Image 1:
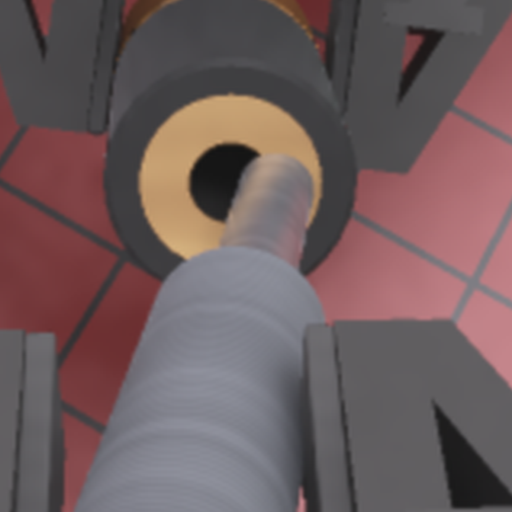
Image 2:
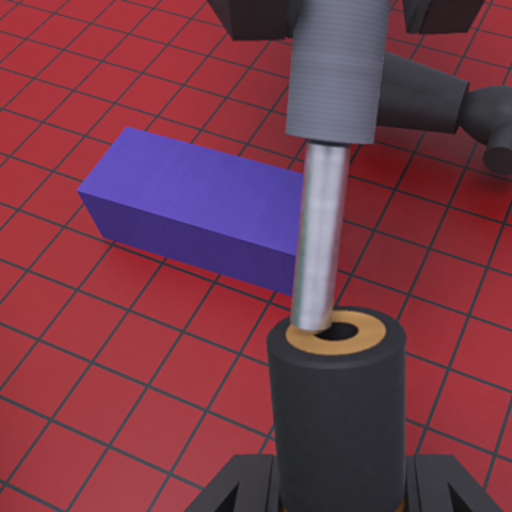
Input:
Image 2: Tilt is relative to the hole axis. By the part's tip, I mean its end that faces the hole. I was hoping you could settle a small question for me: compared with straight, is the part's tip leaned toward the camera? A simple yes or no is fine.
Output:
Yes
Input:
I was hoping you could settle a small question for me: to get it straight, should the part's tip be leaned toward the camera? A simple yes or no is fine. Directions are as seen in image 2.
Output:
No
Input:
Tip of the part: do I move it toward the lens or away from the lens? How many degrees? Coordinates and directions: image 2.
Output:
Away from the lens, 4°
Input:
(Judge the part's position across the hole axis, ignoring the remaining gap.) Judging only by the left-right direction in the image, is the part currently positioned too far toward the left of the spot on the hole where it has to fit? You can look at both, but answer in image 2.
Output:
Yes
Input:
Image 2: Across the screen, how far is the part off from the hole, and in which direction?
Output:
2.5 mm to the left
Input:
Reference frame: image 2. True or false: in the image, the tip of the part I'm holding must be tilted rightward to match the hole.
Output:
True
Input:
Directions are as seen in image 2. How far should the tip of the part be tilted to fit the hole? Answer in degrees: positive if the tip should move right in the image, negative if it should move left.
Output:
+9°
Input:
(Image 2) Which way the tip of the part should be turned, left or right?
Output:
It should be turned to the right.
